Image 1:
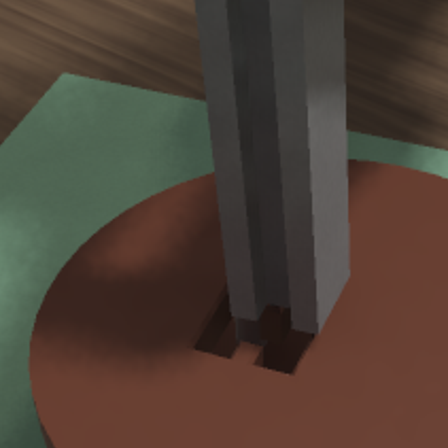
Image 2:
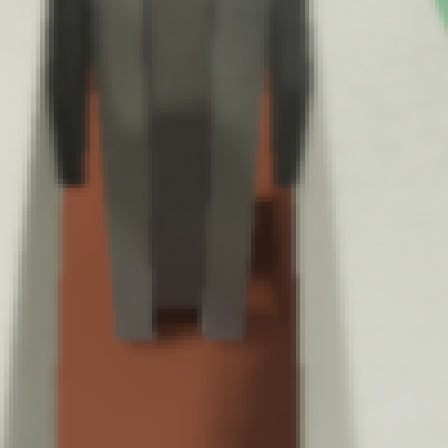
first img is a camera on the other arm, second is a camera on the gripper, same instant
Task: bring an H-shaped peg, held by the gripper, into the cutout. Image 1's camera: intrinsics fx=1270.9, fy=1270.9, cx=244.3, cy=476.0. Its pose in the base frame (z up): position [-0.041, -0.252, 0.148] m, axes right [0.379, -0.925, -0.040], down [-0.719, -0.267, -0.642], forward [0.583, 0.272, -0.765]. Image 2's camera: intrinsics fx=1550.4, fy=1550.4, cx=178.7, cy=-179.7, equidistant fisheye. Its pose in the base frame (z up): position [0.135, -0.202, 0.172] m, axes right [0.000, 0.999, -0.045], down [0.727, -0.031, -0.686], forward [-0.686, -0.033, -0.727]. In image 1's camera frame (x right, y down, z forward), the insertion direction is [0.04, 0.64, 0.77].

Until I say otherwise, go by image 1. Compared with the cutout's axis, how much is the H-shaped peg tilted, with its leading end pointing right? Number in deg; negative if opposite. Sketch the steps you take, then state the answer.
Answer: Leading end at (291, 295)
30 mm back along its center line: (276, 84)
If it were straight, that would be at (287, 86)
The difference has a component of 11.1 px left
At about 9.26 px/mm, that's 11.1 / 9.26 = 1.2 mm
Its top leans asin(1.2 / 30) = 2° that way, so its leading end points right
Answer: +2
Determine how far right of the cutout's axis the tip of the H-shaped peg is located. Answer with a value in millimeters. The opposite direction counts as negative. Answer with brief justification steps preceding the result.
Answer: Leading end at (291, 295), cutout at (260, 324)
Gap along the axis ≈ 2.2 mm
Pushed straight in, it lands at (291, 308)
Its miss has a component of 30.9 px right
Scale that way ≈ 7.89 px/mm
Offset = 30.9 / 7.89 = 3.9 mm
Answer: +3.9
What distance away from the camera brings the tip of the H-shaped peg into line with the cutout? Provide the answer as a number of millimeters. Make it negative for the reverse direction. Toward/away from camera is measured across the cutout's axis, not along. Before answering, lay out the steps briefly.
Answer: Image 1: leading end at (291, 295), cutout at (260, 324)
Image 2: leading end at (179, 284), cutout at (207, 257)
Let g be the gap along the axis, d the offset away from image 1's camera, and s the offset to the right in image 1
s ≈ 3.9 mm
In image 1 it looks 3.4 mm out along the axis: 0.73 g + 0.68 d - 0.01 s = 3.4
In image 2 it looks -2.4 mm out along the axis: 0.46 g - 0.84 d - 0.3 s = -2.4
Solving: g = 2.2 mm, d = 2.7 mm
Answer: -2.7
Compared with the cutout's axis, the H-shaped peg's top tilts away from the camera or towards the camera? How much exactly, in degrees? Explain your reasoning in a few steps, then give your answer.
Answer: Leading end at (291, 295)
30 mm back along its center line: (276, 84)
If it were straight, that would be at (287, 86)
The difference has a component of 3.3 px away from the camera
At about 5.26 px/mm, that's 3.3 / 5.26 = 0.6 mm
Its top leans asin(0.6 / 30) = 1° that way, so its leading end points towards the camera
Answer: 1° away
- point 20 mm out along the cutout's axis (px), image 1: (255, 195)
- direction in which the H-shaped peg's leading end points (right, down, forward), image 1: [0.08, 0.66, 0.75]
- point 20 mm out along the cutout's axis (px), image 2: (200, 150)
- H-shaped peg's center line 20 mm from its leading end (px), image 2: (179, 178)
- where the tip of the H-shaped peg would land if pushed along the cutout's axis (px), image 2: (180, 294)
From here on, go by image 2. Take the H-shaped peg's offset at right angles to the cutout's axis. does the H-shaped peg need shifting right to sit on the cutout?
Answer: yes
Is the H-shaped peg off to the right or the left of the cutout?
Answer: It's off to the left.
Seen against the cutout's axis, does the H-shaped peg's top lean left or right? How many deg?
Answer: 3° right
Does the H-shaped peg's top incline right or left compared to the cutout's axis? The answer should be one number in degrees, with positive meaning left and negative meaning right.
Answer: -3
